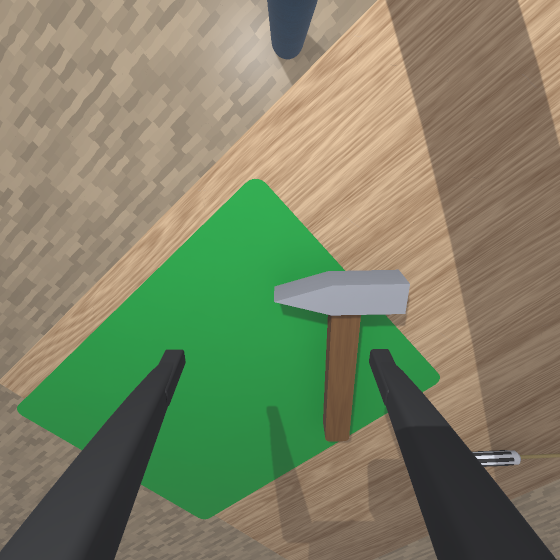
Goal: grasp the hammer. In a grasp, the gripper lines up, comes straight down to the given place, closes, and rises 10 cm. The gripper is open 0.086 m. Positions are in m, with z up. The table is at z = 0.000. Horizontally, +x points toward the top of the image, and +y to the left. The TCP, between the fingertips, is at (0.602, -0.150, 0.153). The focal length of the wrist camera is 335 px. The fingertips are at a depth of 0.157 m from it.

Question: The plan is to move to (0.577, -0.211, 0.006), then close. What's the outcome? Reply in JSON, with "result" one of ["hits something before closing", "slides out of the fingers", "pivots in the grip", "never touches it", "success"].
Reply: {"result": "hits something before closing"}

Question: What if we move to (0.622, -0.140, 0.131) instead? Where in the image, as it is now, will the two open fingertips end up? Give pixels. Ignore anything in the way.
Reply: (171, 297) and (343, 297)

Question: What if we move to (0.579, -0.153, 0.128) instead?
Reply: (208, 359) and (360, 359)
